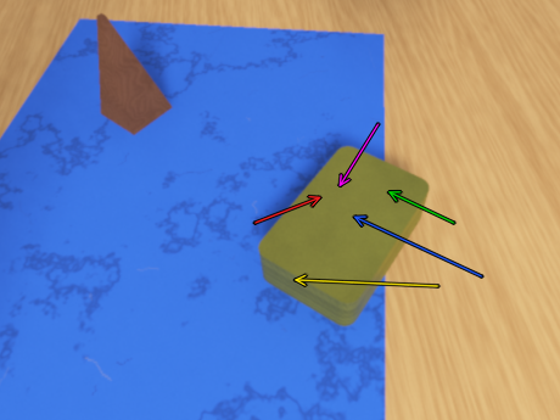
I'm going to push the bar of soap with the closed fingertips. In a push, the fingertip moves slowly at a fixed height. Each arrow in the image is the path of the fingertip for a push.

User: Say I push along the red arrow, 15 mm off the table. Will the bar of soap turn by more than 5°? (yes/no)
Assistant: yes
